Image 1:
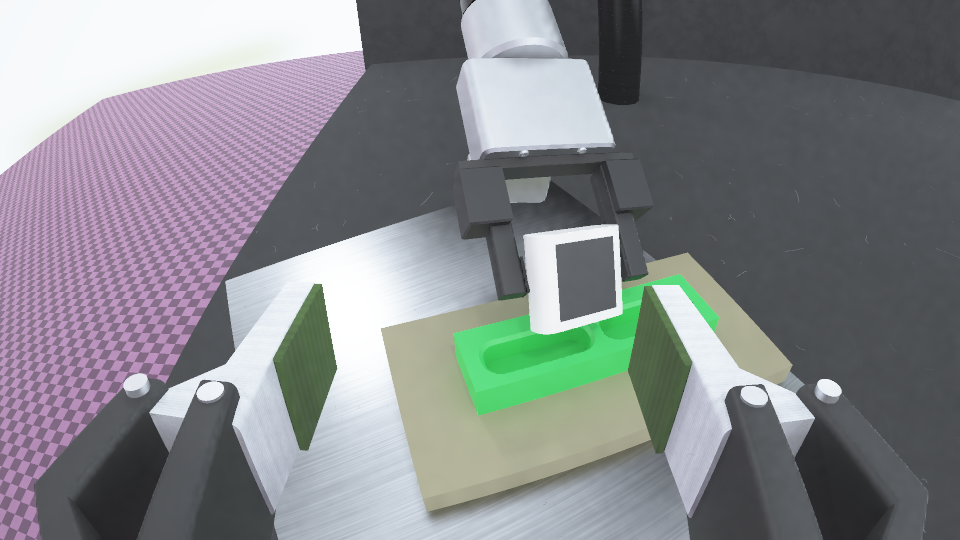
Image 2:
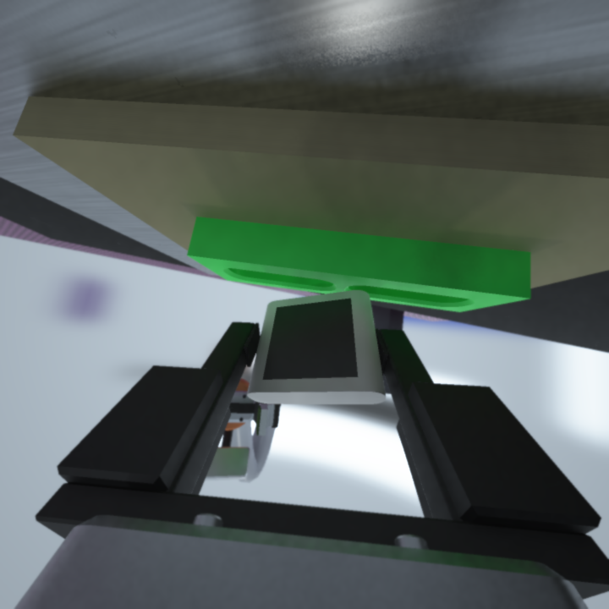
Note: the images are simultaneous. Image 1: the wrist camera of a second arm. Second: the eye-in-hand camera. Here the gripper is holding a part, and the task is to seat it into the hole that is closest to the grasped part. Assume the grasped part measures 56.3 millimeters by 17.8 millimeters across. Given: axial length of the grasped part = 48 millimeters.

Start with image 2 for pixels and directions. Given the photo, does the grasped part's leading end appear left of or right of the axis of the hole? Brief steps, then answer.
Leading end at (316, 305), hole at (279, 280)
Gap along the axis ≈ 11.2 mm
Pushed straight in, it lands at (319, 286)
Its miss has a component of 39.9 px right
Scale that way ≈ 1.79 px/mm
Offset = 39.9 / 1.79 = 22.3 mm
So: right

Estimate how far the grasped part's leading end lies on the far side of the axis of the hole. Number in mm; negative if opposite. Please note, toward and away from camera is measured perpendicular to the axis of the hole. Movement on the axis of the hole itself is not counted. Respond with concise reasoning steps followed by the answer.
Image 2: leading end at (316, 305), hole at (279, 280)
Image 1: leading end at (578, 321), hole at (538, 345)
Let g be the gap along the axis, d the offset away from image 2's camera, and s the offset to the right in image 2
s ≈ 22.3 mm
In image 2 it looks 9.9 mm out along the axis: 0.97 g + 0.24 d - 0.02 s = 9.9
In image 1 it looks 13.6 mm out along the axis: 0.68 g - 0.7 d + 0.19 s = 13.6
Solving: g = 11.3 mm, d = -2.4 mm
So: -2.4

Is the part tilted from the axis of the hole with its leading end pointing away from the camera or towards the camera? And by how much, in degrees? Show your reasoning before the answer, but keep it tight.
If it were straight, the part would be seen about 81° from end-on
It's seen about 52° from end-on
Its back end leans 81 - 52 = 29° towards the camera, so its leading end points away from the camera
So: away, 29°

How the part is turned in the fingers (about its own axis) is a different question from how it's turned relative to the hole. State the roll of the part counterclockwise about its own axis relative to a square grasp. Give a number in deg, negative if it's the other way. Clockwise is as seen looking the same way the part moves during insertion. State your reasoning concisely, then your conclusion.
Across its leading end, its midline runs from (269, 311) to (370, 299)
Square in the fingers, that would run from (265, 303) to (368, 308)
So it's rolled about 15° counterclockwise
So: 15

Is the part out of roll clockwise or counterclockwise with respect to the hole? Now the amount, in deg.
counterclockwise, 15°

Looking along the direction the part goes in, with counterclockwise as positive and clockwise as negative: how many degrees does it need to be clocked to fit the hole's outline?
-15°
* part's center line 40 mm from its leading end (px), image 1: (574, 245)
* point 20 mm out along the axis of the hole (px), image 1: (539, 318)
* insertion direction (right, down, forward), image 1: [0.05, 0.78, 0.62]
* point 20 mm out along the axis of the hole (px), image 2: (273, 315)
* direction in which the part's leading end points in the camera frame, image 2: [0.07, -0.78, 0.62]
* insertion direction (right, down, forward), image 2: [0.15, -0.98, 0.15]
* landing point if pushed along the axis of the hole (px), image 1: (577, 336)

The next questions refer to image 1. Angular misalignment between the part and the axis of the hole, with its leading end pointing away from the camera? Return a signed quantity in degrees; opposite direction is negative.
-29

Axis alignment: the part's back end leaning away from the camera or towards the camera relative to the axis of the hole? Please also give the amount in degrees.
away, 29°
